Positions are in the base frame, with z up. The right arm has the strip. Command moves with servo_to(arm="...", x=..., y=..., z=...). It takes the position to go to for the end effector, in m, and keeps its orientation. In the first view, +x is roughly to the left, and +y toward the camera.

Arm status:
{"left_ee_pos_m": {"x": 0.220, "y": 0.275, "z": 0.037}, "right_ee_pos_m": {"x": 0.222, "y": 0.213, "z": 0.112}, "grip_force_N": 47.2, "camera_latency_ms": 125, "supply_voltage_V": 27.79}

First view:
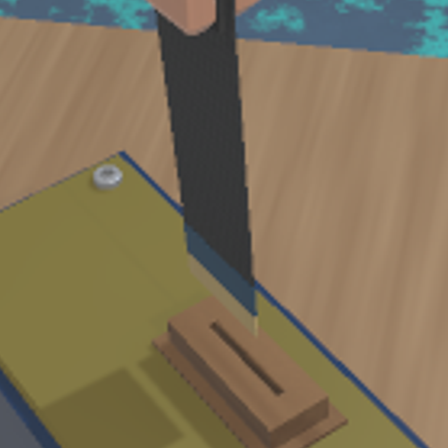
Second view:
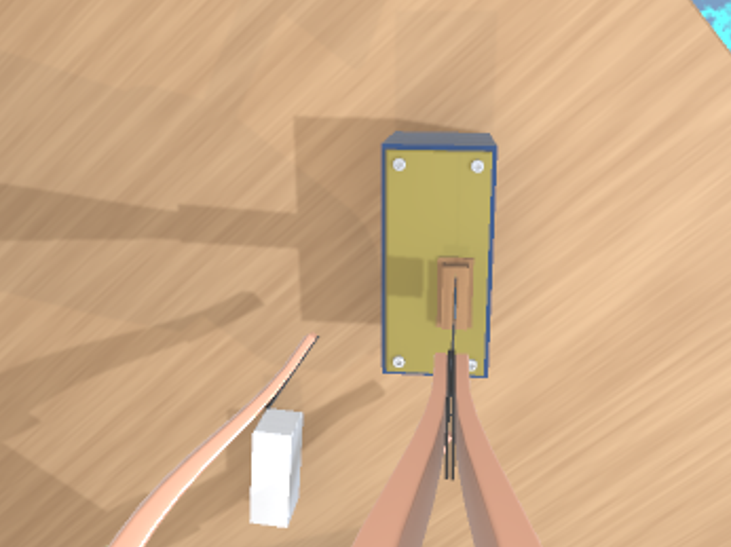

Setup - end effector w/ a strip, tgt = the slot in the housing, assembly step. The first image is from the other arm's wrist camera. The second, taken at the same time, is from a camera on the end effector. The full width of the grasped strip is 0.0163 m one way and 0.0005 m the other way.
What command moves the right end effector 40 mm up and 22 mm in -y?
servo_to(arm="right", x=0.222, y=0.191, z=0.152)
